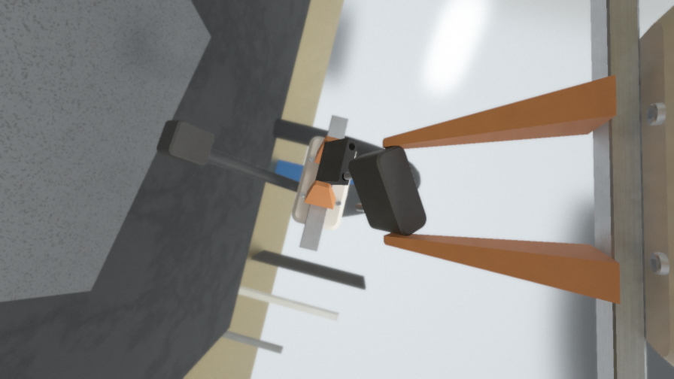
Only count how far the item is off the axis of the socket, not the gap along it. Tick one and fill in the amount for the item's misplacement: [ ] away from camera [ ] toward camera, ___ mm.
Toward camera, 4.7 mm
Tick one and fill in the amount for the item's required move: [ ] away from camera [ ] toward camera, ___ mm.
Away from camera, 4.7 mm
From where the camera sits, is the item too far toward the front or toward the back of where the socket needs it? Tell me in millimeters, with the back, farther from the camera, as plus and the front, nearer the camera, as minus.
-4.7 mm
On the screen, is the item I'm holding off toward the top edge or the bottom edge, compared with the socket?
bottom
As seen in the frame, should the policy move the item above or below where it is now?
Above
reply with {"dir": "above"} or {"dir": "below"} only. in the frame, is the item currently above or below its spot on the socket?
{"dir": "below"}
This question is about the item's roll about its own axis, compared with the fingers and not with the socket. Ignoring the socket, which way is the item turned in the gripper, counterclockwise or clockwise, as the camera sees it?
It's turned counterclockwise in the gripper.
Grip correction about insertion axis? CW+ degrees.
+22°
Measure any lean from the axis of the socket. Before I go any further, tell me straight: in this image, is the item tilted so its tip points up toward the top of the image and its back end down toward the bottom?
No
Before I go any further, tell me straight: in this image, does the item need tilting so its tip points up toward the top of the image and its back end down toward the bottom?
Yes
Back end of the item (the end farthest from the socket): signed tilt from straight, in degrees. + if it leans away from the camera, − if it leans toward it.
-12°
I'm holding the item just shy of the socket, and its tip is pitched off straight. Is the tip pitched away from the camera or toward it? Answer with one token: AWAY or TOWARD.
AWAY
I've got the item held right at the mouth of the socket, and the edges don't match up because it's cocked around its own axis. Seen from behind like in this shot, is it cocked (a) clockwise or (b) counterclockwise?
b
